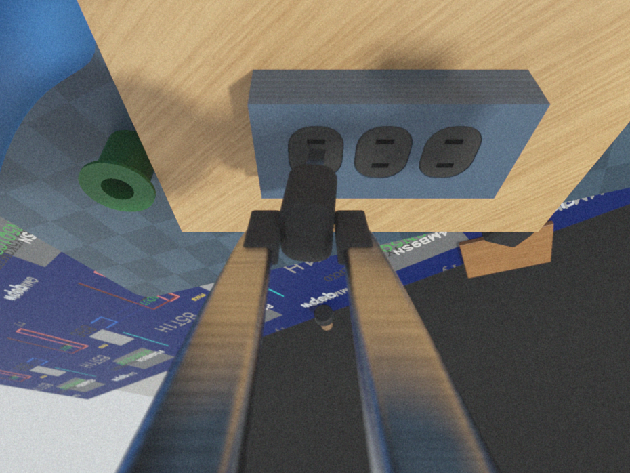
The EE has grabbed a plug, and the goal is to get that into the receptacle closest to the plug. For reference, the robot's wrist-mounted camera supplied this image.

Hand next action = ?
Tilt the plug's back end 6° to the right and 11° further from the camera, pivoting on its leading end. Move the plug 0.6 mm to the left and 0.6 mm nearer to the camera. Then slide it straight in.
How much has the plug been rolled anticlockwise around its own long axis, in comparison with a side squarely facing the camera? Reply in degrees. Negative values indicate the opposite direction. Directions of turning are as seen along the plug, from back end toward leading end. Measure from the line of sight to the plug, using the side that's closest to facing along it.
6
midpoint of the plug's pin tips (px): (317,164)
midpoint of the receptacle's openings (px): (315,154)
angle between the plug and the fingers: 11°
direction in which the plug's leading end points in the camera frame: [0.10, -0.68, 0.73]
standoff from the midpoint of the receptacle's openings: 5.2 mm
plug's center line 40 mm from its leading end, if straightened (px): (319,246)
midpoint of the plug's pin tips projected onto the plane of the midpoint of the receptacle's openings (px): (317,155)
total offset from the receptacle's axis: 0.8 mm
